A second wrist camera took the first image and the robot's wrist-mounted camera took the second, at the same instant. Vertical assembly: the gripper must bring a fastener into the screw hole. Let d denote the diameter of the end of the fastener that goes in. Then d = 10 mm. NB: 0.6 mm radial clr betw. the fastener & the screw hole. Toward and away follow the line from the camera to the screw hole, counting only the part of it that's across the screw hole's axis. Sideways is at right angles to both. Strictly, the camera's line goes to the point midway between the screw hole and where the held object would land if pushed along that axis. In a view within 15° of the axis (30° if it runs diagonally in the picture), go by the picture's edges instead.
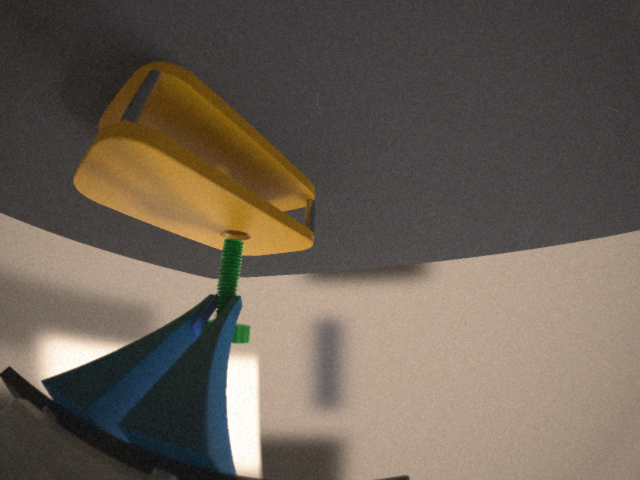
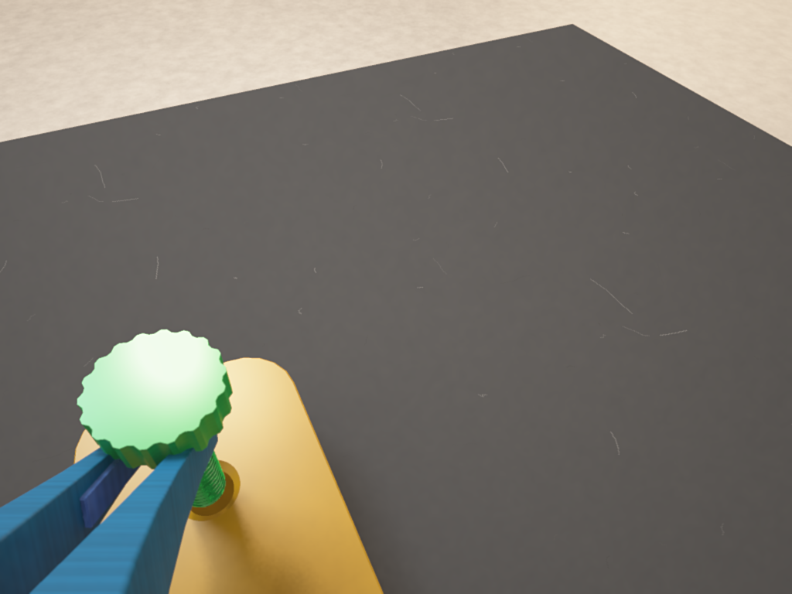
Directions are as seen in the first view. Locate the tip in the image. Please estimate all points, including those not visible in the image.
(234, 241)
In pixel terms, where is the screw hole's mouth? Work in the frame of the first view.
(235, 235)
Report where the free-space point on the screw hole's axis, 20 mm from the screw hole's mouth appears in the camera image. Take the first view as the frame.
(231, 278)
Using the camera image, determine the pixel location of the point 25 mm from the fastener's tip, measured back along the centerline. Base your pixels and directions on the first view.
(226, 296)
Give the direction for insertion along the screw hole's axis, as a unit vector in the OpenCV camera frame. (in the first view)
[0.01, -0.95, 0.30]
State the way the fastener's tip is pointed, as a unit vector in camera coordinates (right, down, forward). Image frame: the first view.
[0.07, -0.95, 0.30]
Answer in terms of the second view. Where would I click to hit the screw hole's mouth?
(208, 489)
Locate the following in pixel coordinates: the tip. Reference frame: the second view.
(204, 487)
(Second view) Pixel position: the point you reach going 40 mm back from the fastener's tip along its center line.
(160, 396)
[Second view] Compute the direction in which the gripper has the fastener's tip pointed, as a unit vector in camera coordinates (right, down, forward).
[-0.07, 0.67, 0.74]
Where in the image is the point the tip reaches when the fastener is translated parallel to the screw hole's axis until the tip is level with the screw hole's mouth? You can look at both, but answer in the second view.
(207, 492)
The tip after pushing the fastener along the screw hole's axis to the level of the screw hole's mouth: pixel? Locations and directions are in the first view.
(234, 235)
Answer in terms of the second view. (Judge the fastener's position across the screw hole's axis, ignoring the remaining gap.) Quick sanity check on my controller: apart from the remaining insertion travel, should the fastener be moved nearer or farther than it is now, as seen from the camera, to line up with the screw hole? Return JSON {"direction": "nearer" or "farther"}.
{"direction": "farther"}
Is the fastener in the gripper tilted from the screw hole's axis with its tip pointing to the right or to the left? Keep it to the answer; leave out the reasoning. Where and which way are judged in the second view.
left
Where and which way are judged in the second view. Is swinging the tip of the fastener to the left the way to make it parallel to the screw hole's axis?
no
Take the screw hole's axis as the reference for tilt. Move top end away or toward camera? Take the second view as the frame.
away
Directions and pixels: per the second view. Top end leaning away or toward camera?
toward
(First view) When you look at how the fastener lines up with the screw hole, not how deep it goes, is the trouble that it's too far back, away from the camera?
No
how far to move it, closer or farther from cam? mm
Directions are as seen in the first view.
farther, 0.8 mm
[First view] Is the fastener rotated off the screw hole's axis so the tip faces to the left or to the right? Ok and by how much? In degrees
right, 3°
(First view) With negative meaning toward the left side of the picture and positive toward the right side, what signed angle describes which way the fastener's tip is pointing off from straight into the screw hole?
+3°
